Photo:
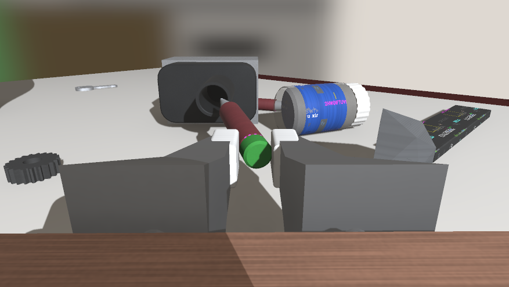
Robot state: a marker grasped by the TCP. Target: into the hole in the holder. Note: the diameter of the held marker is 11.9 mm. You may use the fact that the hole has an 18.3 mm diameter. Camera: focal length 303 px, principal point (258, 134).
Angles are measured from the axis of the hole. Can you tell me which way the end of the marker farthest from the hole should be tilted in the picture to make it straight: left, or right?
Left

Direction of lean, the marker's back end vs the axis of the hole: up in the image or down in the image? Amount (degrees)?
down, 4°

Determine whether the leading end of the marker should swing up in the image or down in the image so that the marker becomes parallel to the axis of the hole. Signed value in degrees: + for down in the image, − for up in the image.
4

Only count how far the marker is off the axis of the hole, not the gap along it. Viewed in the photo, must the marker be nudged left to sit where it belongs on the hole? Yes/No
Yes

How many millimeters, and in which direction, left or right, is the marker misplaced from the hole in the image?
5.1 mm, right

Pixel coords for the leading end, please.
(221, 98)

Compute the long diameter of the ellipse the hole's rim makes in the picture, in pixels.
29 px

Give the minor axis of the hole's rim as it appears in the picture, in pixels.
27 px

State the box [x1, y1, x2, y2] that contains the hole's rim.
[199, 85, 227, 113]

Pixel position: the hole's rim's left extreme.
(199, 99)

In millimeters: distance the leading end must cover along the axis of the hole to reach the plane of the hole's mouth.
Can't tell exactly when looking along the axis: roughly 0 to 4 mm. A side view would settle it.

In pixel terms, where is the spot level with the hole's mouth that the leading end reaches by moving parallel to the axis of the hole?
(221, 98)

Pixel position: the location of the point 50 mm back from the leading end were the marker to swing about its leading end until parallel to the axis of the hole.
(210, 119)

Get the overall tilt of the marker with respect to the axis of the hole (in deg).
16°
